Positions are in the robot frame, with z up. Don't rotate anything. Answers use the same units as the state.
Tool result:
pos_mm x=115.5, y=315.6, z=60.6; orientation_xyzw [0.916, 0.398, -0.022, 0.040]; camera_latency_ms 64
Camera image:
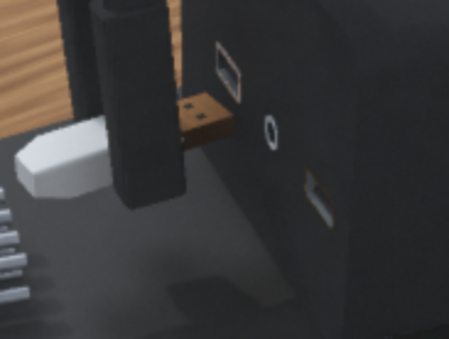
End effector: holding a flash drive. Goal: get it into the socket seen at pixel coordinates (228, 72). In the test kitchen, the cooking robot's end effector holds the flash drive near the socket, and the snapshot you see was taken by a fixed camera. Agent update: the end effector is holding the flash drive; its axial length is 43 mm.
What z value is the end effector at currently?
60.6

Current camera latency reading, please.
64 ms

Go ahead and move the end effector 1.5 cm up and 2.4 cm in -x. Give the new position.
x=91.5, y=315.6, z=75.6
